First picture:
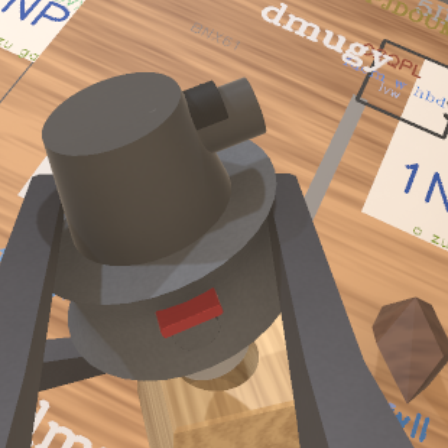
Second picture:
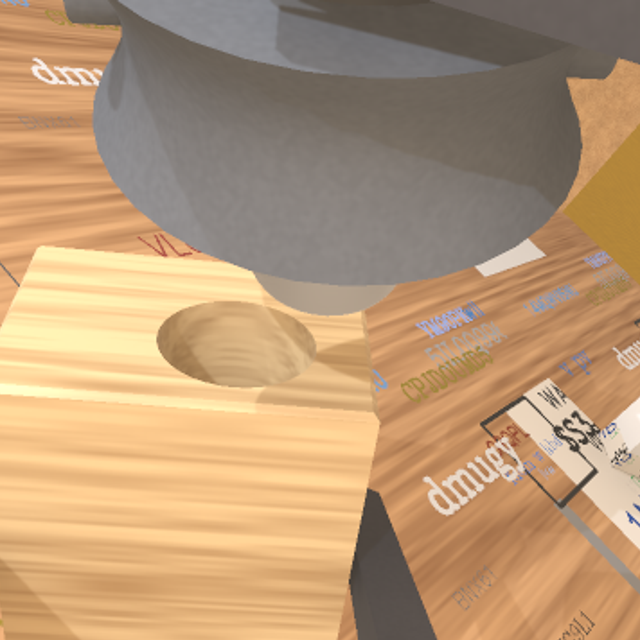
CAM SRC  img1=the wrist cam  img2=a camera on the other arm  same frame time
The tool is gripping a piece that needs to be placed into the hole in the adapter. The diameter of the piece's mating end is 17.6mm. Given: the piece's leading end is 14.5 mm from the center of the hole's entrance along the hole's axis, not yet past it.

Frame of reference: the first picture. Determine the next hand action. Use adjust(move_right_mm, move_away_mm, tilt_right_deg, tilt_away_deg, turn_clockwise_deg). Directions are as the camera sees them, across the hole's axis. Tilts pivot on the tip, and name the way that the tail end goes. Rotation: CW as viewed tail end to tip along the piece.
adjust(1.2, 10.2, 18, 2, 0)

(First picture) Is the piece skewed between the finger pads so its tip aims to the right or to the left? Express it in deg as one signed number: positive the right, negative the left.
18.0

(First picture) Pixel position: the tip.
[211, 346]

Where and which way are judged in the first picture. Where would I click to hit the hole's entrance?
[215, 355]

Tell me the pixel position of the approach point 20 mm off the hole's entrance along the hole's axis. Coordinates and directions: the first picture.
[219, 292]

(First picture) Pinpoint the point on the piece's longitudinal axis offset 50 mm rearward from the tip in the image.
[132, 161]

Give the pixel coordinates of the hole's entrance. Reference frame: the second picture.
[237, 341]

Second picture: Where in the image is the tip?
[326, 260]

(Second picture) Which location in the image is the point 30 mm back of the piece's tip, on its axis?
[348, 14]

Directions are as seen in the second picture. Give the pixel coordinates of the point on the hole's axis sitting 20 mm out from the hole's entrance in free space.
[248, 192]

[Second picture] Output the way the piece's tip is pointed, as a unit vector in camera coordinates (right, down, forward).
[-0.06, 0.57, 0.82]

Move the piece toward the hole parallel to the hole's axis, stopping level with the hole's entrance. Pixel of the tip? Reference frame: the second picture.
[311, 366]

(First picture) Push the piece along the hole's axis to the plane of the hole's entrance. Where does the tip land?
[208, 391]

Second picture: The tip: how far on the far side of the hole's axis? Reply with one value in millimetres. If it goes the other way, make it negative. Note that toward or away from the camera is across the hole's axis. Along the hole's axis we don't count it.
-3.7

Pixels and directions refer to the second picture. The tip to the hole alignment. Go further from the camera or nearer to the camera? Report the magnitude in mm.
further, 3.7 mm

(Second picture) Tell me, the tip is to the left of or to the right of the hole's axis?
right
